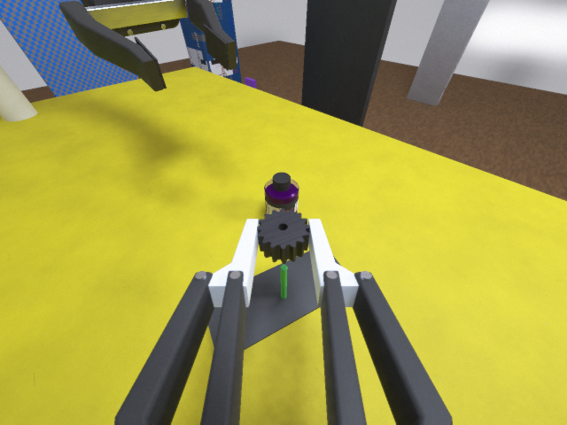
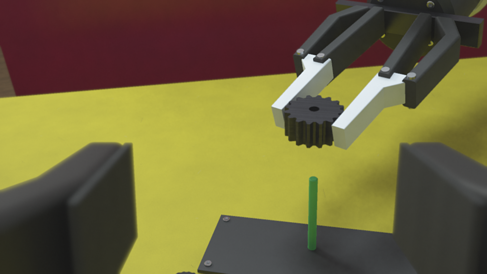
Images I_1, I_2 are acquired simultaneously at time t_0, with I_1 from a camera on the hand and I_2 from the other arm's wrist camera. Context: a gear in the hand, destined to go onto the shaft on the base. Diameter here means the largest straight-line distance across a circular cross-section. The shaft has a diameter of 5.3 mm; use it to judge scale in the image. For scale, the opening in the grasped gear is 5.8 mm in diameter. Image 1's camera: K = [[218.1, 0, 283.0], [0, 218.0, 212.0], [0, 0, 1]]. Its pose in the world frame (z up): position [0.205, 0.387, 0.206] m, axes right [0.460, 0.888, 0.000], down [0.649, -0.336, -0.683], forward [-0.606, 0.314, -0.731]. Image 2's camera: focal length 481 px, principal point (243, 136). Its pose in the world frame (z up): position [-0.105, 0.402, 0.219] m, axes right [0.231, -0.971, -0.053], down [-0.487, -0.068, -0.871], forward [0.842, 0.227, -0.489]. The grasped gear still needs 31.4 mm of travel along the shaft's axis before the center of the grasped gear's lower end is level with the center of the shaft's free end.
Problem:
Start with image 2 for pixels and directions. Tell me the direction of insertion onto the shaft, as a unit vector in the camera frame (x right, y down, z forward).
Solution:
[0.05, 0.87, 0.49]
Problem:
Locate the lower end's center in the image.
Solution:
(313, 132)
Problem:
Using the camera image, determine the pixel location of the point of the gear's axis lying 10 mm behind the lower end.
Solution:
(314, 116)
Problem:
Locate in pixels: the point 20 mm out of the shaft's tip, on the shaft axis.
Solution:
(314, 149)
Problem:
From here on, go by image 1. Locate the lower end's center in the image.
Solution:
(283, 242)
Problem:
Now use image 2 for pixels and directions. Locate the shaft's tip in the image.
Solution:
(313, 178)
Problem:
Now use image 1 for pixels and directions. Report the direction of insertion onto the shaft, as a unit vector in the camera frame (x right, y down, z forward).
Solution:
[0.00, 0.68, 0.73]
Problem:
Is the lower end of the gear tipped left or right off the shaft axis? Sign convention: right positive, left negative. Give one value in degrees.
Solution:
1
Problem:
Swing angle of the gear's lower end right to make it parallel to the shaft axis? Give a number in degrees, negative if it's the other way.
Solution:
-1
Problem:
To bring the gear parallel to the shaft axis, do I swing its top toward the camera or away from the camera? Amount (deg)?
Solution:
toward, 3 degrees
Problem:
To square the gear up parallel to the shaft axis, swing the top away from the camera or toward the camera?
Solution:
toward
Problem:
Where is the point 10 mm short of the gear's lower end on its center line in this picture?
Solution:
(283, 232)
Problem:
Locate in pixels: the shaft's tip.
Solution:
(283, 267)
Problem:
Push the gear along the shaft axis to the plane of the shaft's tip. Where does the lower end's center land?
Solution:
(283, 266)
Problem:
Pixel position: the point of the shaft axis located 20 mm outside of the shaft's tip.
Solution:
(283, 252)
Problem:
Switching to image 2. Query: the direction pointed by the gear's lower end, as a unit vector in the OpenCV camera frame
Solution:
[0.06, 0.84, 0.53]
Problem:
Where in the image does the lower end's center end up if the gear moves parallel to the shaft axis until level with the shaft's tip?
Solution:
(312, 178)
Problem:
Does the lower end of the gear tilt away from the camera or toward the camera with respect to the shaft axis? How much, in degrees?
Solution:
away, 3 degrees
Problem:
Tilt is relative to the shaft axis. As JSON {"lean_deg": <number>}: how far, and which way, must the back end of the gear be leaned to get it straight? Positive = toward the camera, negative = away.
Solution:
{"lean_deg": -3}
